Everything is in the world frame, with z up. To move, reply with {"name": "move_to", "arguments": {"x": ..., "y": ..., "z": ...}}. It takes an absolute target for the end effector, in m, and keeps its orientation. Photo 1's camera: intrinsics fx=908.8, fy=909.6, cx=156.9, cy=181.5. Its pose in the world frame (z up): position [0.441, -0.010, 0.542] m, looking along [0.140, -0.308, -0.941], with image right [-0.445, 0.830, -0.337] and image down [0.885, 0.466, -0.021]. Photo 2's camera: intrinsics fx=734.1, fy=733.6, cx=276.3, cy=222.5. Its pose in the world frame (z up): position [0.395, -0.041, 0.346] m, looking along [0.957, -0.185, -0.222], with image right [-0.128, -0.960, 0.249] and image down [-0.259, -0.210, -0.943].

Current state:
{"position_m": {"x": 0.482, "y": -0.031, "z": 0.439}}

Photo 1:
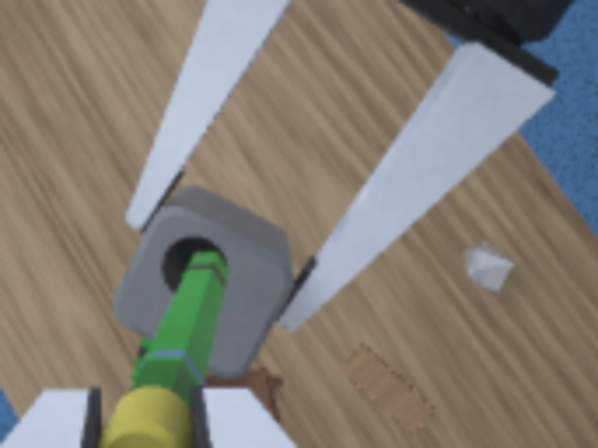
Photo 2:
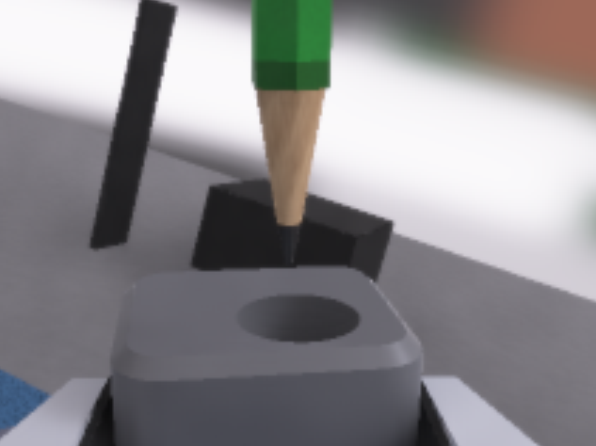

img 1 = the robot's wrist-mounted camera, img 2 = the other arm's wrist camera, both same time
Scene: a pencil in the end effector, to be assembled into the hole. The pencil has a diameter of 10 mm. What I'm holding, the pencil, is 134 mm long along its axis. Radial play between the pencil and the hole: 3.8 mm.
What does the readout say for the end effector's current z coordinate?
0.439 m
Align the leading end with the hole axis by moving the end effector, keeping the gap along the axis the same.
{"name": "move_to", "arguments": {"x": 0.490, "y": -0.033, "z": 0.440}}
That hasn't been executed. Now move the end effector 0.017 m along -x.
{"name": "move_to", "arguments": {"x": 0.465, "y": -0.031, "z": 0.439}}
